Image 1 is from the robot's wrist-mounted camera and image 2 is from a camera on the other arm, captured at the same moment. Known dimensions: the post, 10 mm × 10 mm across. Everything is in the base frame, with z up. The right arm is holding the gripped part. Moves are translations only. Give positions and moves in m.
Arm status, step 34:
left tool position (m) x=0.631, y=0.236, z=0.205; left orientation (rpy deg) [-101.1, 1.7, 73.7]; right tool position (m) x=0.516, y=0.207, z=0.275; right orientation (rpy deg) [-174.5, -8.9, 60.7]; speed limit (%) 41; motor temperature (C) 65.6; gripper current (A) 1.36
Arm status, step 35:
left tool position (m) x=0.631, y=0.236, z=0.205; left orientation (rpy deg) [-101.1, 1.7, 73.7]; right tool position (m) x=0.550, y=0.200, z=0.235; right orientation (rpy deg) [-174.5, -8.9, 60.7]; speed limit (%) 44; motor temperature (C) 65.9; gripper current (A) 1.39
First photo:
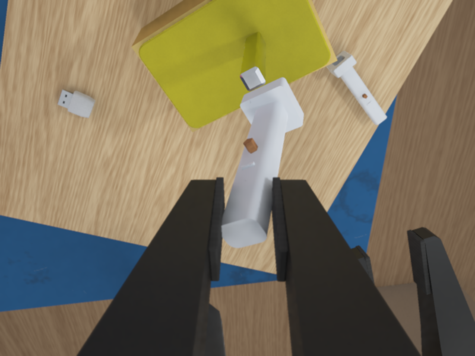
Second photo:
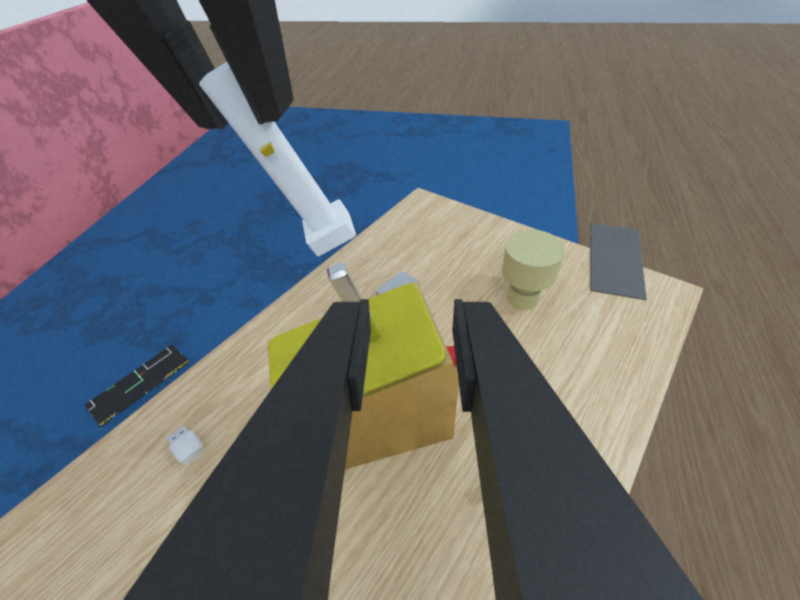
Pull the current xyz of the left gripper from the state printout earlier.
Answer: x=0.631, y=0.236, z=0.205
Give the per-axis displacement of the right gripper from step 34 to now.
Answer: x=0.034, y=-0.007, z=-0.040
